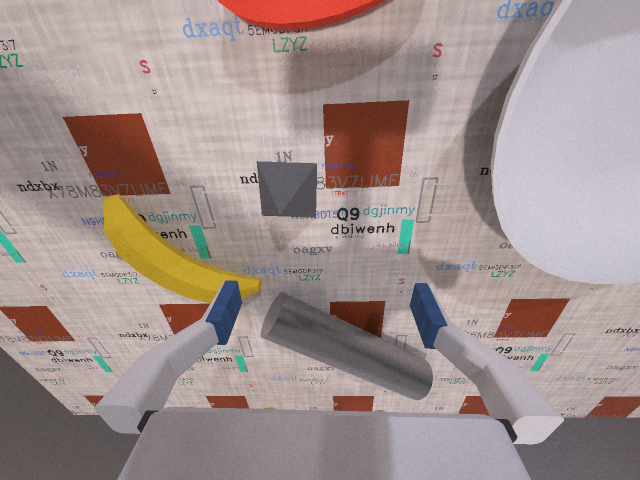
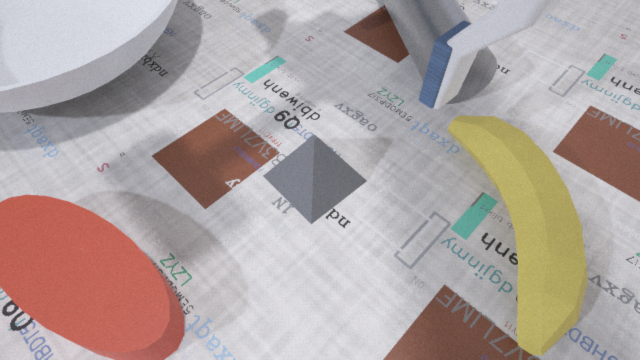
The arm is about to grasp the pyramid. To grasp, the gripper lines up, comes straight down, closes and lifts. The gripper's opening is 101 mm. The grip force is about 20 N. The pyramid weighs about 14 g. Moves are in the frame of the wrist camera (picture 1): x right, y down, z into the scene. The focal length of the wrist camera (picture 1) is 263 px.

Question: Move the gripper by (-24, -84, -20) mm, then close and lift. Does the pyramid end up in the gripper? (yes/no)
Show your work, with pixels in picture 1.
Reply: Open fingertips: (182, 137) and (378, 137)
Their height above the table: 21 mm
Way in: clear.
Between the pads: nothing. They close 23 mm to the side of it.
Answer: no
